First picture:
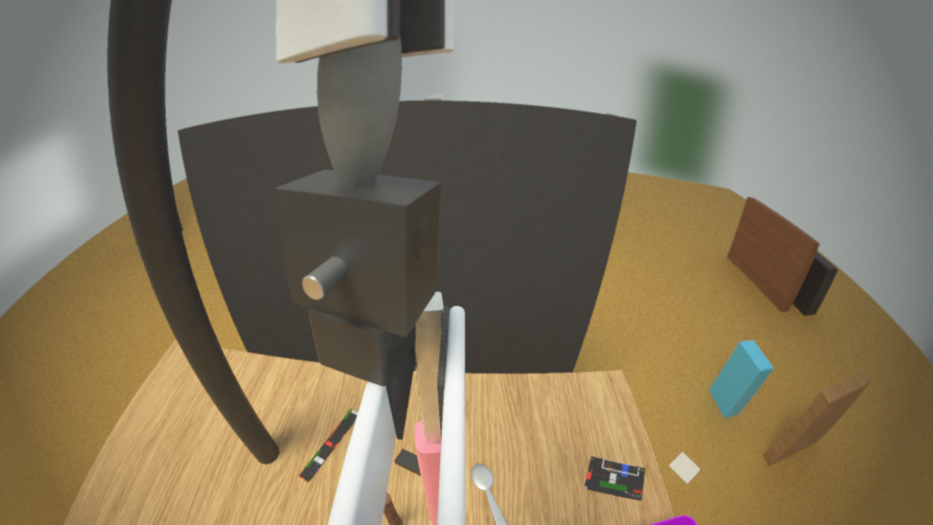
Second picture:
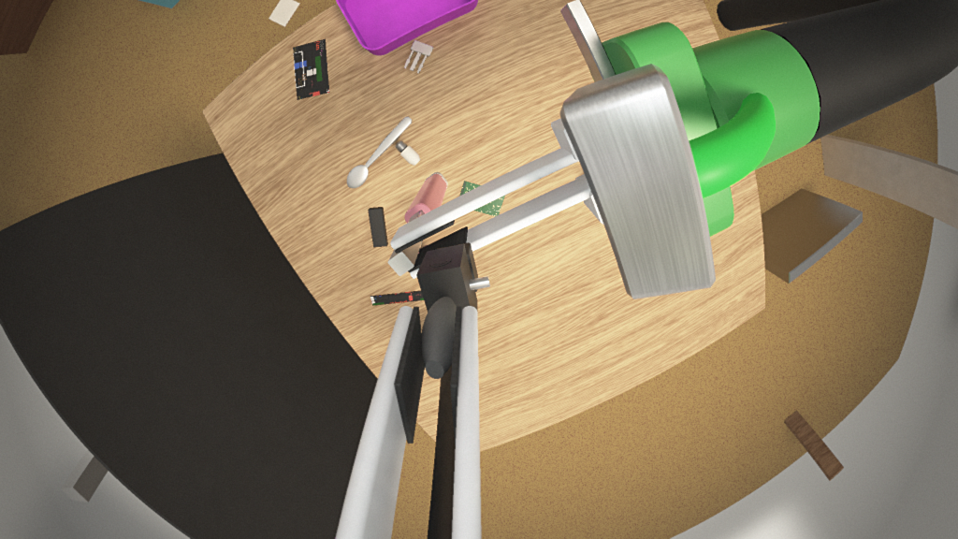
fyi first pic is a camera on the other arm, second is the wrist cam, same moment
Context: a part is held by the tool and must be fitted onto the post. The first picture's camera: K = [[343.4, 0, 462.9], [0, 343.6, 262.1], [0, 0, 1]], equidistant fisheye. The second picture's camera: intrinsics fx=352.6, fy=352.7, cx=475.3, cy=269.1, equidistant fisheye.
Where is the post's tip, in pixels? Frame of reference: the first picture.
(425, 301)
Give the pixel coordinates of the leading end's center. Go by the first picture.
(368, 351)
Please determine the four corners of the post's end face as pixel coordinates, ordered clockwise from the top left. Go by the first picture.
(409, 293), (440, 291), (443, 309), (409, 312)
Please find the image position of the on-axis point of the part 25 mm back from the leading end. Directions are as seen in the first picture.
(359, 243)
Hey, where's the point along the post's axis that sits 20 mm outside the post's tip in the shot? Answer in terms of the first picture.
(421, 228)
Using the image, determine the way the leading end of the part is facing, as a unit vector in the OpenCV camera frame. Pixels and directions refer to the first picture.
[-0.08, 0.89, 0.46]
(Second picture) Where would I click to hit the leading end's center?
(455, 263)
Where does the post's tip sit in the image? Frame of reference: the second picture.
(400, 264)
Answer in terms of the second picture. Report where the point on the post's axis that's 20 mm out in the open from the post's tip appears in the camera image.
(391, 287)
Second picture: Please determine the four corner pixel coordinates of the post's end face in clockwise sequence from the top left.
(386, 262), (401, 251), (414, 266), (399, 276)
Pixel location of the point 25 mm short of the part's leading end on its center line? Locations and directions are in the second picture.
(450, 290)
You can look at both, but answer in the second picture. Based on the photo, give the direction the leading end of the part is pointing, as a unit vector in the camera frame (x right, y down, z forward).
[0.02, -0.39, 0.92]
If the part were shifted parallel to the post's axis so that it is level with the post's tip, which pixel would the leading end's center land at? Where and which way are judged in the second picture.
(455, 262)
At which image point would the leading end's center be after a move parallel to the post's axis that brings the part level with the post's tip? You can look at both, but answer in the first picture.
(369, 354)
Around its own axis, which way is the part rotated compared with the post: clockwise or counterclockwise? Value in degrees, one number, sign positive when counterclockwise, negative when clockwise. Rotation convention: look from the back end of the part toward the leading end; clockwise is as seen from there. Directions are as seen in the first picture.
-23
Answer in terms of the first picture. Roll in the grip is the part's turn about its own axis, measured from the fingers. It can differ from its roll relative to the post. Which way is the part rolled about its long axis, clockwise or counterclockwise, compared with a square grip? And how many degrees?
12 degrees counterclockwise
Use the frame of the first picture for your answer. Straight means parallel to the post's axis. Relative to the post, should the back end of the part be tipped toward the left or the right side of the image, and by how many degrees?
Toward the left side, 4 degrees
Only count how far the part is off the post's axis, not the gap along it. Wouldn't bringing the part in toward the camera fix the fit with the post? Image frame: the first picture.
No
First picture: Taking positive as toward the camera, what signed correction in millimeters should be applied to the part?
-18.1 mm
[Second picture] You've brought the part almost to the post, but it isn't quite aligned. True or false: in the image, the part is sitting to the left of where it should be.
False
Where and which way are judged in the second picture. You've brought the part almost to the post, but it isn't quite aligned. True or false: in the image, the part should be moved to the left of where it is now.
True
